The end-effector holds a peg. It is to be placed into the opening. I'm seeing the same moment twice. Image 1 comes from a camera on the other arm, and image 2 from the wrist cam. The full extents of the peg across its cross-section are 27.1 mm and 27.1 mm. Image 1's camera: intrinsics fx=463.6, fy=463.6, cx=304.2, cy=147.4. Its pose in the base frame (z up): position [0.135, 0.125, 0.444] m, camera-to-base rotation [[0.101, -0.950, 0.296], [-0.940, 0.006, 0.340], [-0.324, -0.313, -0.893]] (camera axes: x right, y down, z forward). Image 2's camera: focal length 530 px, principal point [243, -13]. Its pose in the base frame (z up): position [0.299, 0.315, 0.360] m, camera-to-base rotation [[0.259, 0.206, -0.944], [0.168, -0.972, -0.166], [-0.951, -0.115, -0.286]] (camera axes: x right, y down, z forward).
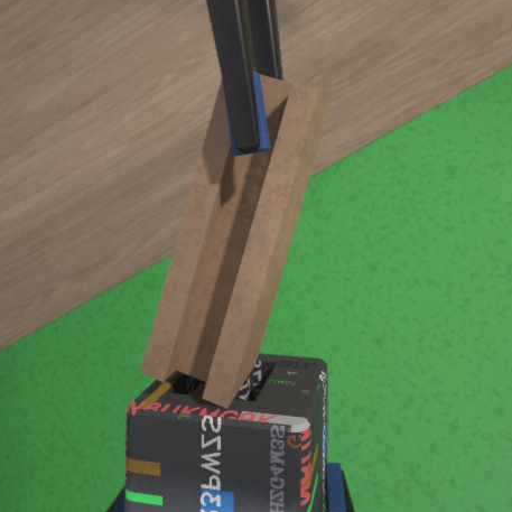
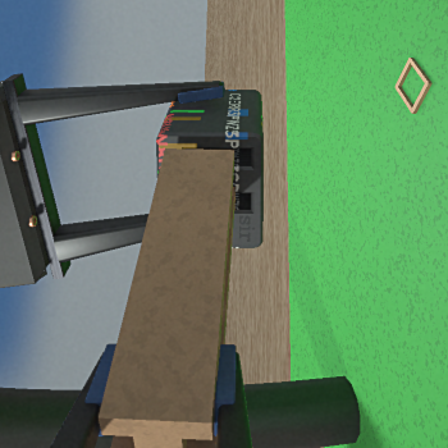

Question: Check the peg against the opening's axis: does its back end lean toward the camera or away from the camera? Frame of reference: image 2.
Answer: away
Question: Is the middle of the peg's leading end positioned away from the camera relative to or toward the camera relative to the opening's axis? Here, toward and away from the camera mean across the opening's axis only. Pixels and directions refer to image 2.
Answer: toward
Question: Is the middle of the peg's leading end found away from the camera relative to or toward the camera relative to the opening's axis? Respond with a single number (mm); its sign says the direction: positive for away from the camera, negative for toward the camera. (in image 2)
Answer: -4
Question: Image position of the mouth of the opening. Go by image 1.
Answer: [224, 373]
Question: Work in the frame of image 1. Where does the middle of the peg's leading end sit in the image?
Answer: [202, 367]
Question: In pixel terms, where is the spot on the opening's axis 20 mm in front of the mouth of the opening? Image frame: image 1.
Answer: [224, 310]
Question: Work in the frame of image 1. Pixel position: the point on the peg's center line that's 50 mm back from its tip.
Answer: [246, 212]
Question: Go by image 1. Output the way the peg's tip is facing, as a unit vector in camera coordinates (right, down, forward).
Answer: [-0.28, 0.96, 0.04]
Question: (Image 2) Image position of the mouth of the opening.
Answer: [218, 180]
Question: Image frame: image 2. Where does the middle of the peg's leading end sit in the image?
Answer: [201, 175]
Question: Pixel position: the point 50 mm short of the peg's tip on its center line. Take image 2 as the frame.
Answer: [182, 293]
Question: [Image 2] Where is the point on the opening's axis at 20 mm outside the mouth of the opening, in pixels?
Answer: [214, 208]
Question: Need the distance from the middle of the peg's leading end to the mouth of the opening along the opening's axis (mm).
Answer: 4 mm
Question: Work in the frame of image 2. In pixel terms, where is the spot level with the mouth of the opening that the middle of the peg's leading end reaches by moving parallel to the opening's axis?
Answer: [202, 169]
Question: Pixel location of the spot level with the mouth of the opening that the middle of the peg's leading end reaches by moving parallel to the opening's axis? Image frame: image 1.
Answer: [201, 382]
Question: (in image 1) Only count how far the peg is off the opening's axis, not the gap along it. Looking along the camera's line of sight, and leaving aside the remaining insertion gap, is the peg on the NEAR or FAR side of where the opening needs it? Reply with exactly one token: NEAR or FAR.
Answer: NEAR
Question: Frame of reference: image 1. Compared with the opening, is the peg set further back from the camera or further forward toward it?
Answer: Further forward
